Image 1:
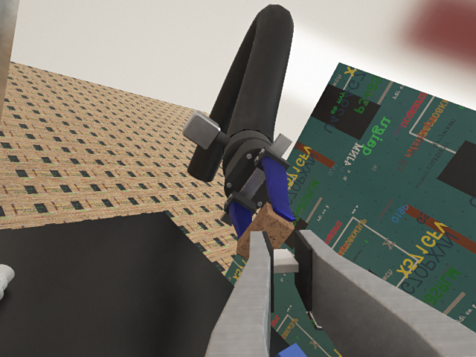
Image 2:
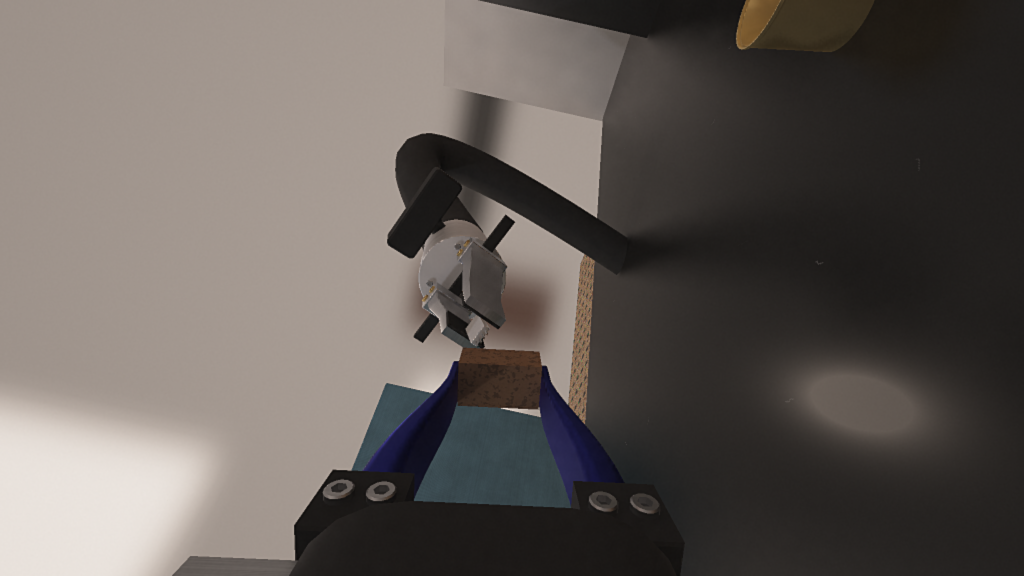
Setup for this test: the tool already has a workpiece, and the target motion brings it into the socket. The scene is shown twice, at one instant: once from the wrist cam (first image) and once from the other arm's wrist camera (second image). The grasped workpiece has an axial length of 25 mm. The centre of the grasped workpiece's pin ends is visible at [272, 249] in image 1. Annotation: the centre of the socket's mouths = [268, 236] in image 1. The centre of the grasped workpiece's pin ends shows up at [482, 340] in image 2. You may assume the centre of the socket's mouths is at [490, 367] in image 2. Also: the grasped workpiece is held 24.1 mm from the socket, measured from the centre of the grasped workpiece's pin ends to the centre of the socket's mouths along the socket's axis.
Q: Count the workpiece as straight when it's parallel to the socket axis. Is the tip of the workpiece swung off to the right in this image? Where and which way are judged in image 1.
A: No.
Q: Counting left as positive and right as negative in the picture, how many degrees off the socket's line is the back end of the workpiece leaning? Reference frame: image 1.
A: -9°
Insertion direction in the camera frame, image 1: [0.06, -0.26, 0.96]
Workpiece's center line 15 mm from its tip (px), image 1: [279, 259]
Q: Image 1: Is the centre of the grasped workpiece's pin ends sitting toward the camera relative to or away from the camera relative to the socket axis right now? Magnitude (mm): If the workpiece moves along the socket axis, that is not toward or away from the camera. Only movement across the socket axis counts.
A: 5 mm toward
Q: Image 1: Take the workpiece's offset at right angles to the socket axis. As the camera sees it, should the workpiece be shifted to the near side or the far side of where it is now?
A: the far side
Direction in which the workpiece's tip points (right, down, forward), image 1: [-0.06, -0.06, 1.00]
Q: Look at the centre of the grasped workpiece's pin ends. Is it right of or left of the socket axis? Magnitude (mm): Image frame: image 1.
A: 2 mm right
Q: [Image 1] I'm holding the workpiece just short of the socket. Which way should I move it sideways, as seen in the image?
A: Left.
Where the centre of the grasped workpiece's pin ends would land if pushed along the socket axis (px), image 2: [478, 361]
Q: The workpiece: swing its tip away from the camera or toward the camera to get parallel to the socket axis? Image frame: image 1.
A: Toward
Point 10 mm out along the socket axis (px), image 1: [269, 244]
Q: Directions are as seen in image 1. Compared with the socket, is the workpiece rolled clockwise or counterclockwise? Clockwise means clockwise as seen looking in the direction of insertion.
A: Counterclockwise
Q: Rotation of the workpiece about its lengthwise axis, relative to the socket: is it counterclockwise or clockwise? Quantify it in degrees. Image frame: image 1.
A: 35° counterclockwise
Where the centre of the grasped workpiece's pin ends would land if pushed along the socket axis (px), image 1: [270, 227]
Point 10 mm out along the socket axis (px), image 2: [491, 357]
